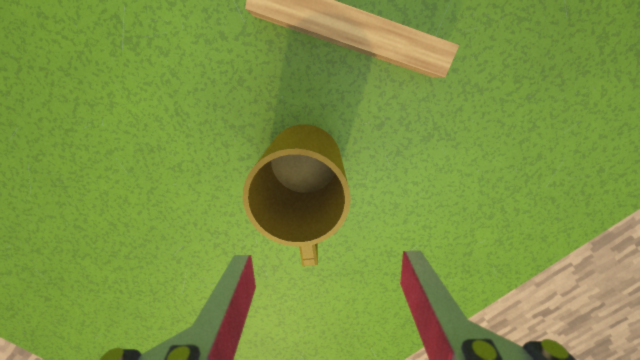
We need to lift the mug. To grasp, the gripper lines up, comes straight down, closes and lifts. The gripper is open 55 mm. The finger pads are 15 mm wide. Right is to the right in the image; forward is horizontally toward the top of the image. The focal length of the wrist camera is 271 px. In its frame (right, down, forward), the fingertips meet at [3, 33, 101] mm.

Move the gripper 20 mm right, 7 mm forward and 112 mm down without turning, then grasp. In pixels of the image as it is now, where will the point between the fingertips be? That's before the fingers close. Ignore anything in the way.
[351, 163]

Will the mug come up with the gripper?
Yes.
